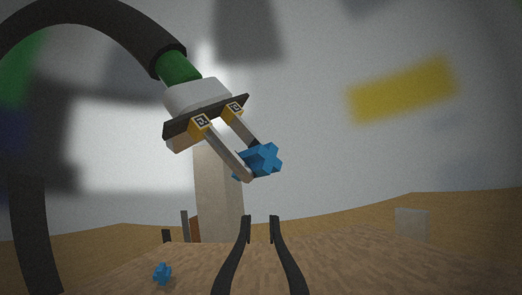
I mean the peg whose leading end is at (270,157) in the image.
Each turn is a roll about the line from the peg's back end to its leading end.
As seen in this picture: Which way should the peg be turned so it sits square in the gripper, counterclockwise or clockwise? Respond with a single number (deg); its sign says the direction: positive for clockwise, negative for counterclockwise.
28
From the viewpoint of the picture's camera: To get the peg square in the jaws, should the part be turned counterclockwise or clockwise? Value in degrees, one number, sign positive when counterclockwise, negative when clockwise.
-28
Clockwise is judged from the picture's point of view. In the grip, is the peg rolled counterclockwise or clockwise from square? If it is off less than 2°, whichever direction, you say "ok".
Counterclockwise
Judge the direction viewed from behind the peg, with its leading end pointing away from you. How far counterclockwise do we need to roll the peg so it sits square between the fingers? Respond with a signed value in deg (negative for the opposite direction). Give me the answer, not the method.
28
